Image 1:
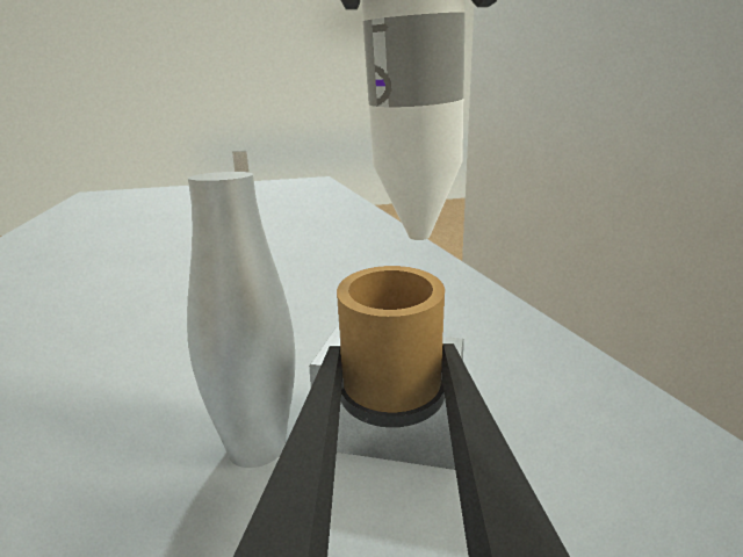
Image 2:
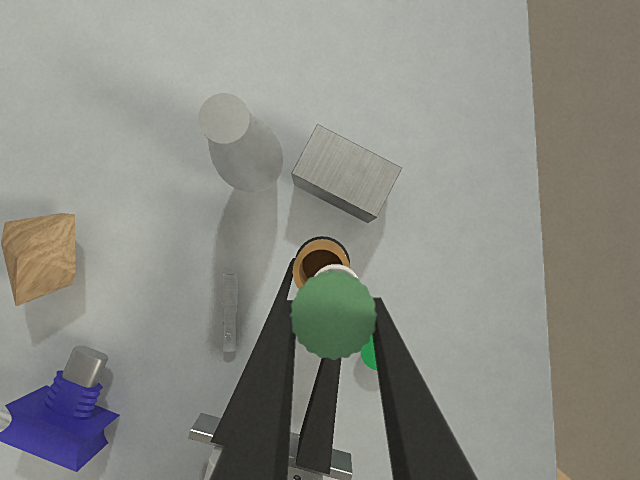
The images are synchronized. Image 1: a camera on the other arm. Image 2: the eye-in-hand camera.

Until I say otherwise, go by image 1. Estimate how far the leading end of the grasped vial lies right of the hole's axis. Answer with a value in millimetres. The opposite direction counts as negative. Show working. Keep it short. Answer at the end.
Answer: Tip at (419, 236), hole at (390, 288)
Gap along the axis ≈ 15.0 mm
Pushed straight in, it lands at (418, 289)
Its miss has a component of 28.0 px right
Scale that way ≈ 3.74 px/mm
Offset = 28.0 / 3.74 = 7.5 mm
Final answer: 7.5

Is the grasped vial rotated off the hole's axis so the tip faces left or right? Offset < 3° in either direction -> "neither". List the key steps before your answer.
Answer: Tip at (419, 236)
30 mm back along its center line: (415, 111)
If it were straight, that would be at (421, 111)
The difference has a component of 5.4 px left
At about 4.48 px/mm, that's 5.4 / 4.48 = 1.2 mm
Its rear end leans asin(1.2 / 30) = 2° that way, so its tip points right
Final answer: neither
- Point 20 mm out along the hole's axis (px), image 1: (389, 217)
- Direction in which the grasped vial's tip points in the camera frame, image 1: [0.07, 0.89, 0.45]
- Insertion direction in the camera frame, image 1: [0.03, 0.89, 0.45]
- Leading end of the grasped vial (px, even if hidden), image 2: (336, 282)
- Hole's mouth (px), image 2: (321, 271)
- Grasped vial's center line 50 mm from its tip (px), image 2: (334, 305)
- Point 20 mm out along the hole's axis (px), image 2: (321, 278)
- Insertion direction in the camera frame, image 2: [0.02, -0.07, 1.00]
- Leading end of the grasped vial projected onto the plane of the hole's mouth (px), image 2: (335, 276)

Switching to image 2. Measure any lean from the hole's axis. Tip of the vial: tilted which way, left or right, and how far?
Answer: 2° to the right

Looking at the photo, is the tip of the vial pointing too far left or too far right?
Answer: It's pointing too far right.
